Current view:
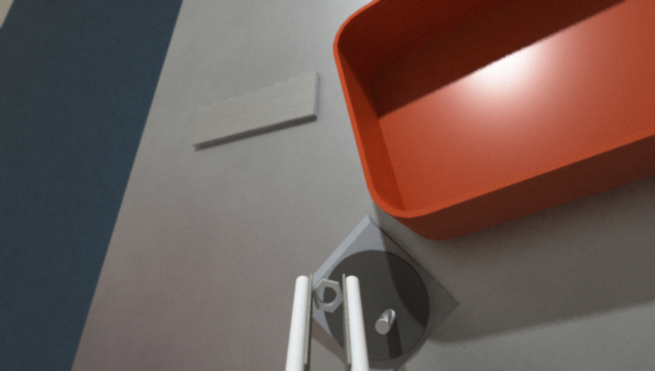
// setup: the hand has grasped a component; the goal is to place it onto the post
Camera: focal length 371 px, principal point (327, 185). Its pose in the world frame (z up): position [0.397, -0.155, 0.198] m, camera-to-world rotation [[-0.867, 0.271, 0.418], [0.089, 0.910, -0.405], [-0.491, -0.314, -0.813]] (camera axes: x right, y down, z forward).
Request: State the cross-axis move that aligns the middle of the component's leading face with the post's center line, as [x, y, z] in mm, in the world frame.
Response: [-10.9, 17.7, -6.6]

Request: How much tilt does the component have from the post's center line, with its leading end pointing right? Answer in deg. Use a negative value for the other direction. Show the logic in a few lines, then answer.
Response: Leading end at (327, 294)
10 mm back along its center line: (327, 298)
If it were straight, that would be at (318, 298)
The difference has a component of 8.6 px right
At about 2.95 px/mm, that's 8.6 / 2.95 = 2.9 mm
Its back end leans asin(2.9 / 10) = 17° that way, so its leading end points left
So: -17

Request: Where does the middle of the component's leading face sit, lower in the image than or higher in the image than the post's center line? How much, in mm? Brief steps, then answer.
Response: Leading end at (327, 294), post at (382, 326)
Gap along the axis ≈ 26.4 mm
Pushed straight on, it lands at (345, 284)
Its miss has a component of 40.4 px toward the top of the picture
Scale that way ≈ 2.53 px/mm
Offset = 40.4 / 2.53 = 16.0 mm
So: higher, 16.0 mm

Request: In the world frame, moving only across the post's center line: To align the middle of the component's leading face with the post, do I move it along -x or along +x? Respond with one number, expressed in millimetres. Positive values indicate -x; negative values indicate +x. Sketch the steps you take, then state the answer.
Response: Move right ≈ 14.9 mm, along [-0.96, 0.17, -0.22]
Move toward the bottom of the picture ≈ 16.0 mm, along [0.21, 0.95, -0.21]
x: 14.9 × -0.96 + 16.0 × 0.21 = -10.9 mm
So: 10.9

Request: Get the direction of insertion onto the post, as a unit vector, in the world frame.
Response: [0.18, -0.24, -0.95]
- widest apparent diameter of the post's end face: 16 px
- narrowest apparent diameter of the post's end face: 14 px
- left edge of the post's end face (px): (375, 326)
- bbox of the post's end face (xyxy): [375, 319, 389, 334]
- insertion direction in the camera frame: [0.29, 0.12, 0.95]
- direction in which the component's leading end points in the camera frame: [0.00, 0.15, 0.99]
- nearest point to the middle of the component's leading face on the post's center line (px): (370, 345)
